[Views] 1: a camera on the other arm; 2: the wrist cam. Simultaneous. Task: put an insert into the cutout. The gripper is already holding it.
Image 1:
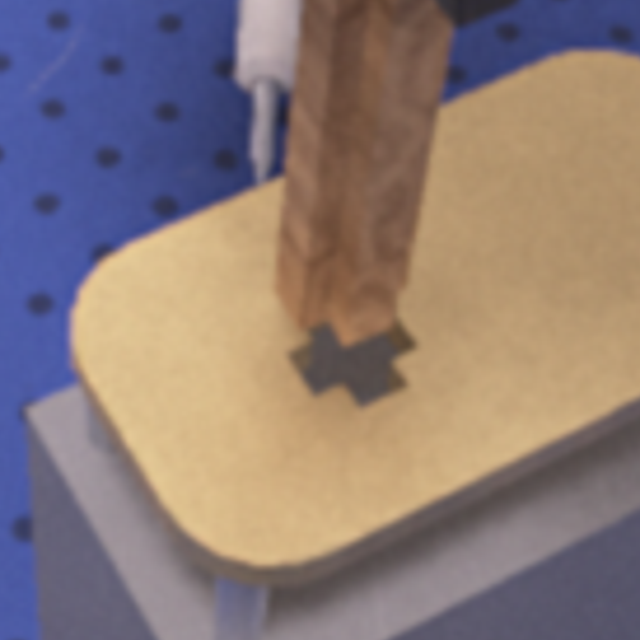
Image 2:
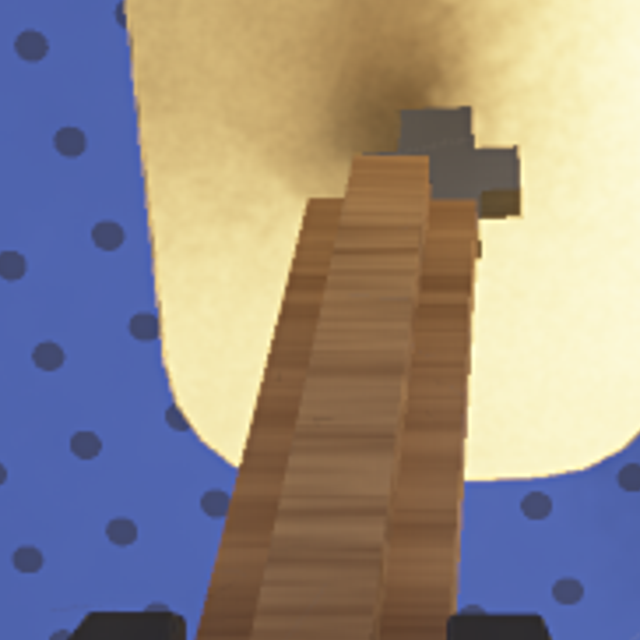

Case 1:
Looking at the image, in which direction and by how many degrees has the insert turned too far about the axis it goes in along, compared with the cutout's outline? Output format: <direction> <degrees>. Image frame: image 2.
clockwise 4
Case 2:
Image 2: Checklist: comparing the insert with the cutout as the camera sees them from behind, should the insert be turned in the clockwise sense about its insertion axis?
No
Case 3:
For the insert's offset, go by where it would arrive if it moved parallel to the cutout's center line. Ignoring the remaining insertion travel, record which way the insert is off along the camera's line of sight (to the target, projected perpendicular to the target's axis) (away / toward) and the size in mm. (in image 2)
Away, 0.8 mm
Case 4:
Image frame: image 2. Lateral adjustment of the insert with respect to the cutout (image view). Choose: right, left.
Right
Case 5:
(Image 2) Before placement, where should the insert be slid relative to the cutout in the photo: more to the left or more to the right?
It should be slid more to the right.
